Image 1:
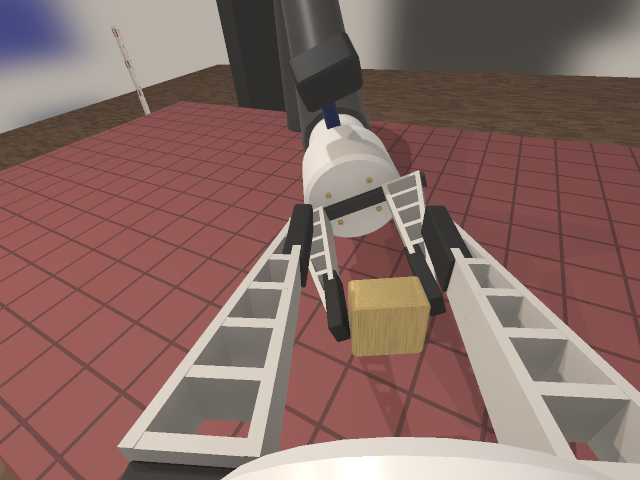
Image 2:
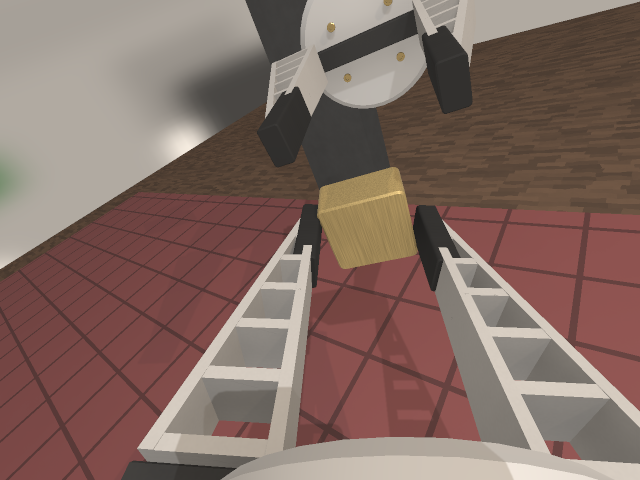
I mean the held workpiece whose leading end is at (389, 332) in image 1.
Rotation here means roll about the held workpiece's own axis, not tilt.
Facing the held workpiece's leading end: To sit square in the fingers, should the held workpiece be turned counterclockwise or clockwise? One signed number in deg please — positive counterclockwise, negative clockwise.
18.2
